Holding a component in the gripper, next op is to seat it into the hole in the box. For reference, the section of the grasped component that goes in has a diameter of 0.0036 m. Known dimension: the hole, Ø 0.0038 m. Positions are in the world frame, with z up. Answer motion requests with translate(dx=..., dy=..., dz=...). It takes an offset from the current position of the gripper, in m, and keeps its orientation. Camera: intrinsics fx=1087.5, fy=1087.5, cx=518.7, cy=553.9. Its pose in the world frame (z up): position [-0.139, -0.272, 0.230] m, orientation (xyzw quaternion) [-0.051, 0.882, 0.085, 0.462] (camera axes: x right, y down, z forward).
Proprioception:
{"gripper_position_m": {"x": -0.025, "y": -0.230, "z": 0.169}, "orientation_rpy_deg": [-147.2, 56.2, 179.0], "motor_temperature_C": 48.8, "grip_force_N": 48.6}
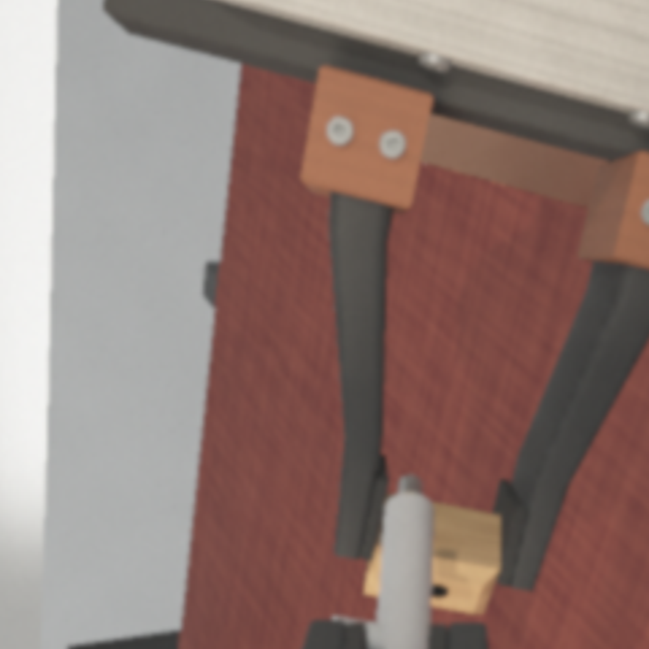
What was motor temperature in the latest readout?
48.8 C
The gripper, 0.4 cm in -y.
translate(dx=0.000, dy=-0.004, dz=0.000)
